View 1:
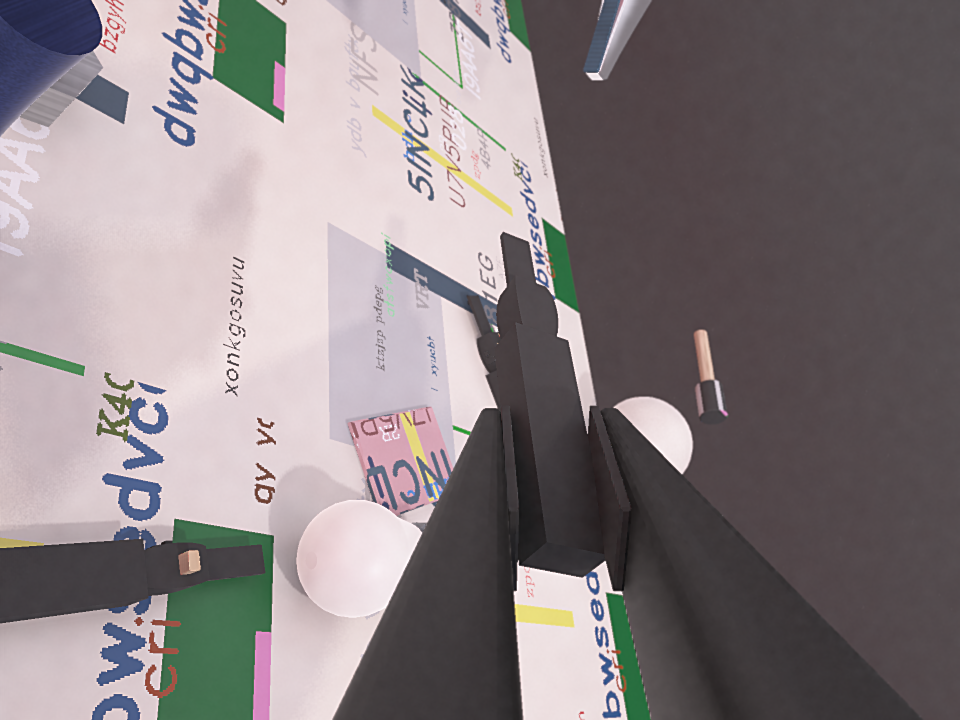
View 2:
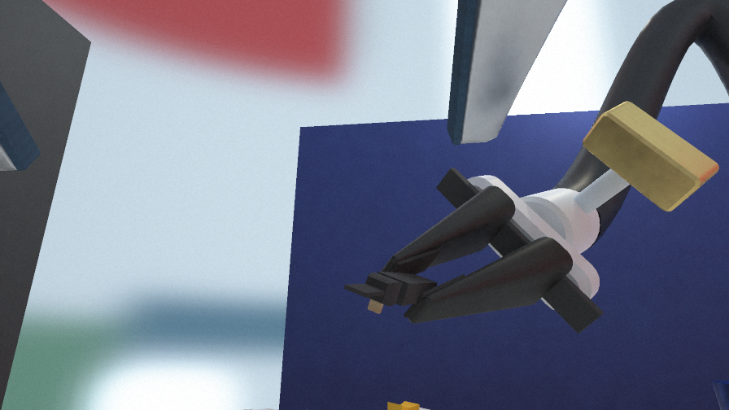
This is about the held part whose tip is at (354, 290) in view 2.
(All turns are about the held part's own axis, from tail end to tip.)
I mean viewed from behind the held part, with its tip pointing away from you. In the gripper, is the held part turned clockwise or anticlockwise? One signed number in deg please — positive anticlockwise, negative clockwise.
-29

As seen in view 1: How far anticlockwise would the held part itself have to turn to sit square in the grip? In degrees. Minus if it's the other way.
29

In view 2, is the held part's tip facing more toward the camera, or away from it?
toward
